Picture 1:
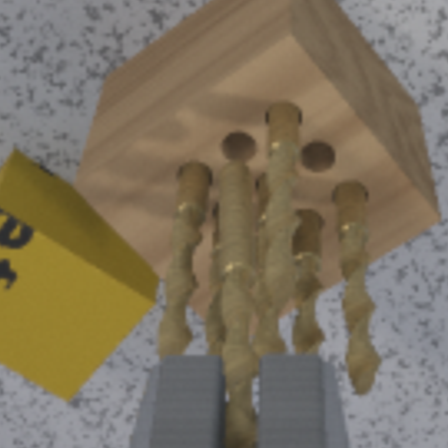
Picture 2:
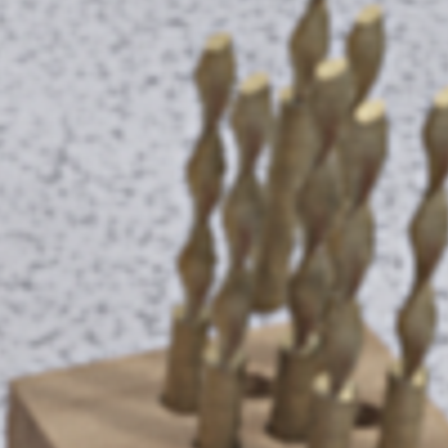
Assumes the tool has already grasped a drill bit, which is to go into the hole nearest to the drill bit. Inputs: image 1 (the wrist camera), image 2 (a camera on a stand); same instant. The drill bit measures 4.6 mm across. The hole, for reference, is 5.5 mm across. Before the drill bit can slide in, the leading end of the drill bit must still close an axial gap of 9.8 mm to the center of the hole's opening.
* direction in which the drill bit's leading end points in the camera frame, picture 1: [-0.06, -0.53, 0.84]
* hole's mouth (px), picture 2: (254, 386)
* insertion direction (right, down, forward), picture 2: [-0.02, 0.80, 0.60]
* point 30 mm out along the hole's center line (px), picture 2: (279, 153)
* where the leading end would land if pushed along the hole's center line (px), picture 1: (237, 140)
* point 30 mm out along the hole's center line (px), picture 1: (230, 258)
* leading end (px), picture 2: (263, 306)
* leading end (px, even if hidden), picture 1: (235, 173)
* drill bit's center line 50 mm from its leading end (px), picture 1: (242, 398)
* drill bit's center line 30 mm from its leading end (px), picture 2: (305, 67)
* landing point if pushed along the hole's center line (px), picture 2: (255, 380)

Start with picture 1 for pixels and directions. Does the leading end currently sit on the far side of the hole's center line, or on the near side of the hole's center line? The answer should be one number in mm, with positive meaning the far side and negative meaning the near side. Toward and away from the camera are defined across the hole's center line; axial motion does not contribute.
-1.1

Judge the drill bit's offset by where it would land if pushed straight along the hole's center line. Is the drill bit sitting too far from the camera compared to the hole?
No
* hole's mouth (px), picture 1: (238, 147)
